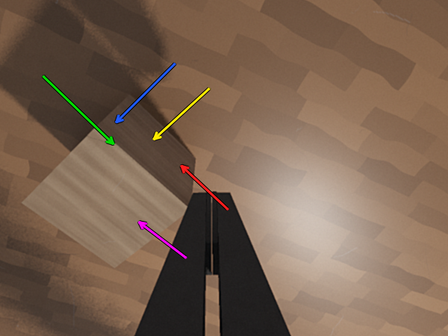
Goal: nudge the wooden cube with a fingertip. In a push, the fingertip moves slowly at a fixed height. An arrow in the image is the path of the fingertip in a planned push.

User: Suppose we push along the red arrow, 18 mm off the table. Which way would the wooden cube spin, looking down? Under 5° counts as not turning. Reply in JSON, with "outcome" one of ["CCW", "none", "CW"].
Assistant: {"outcome": "CCW"}
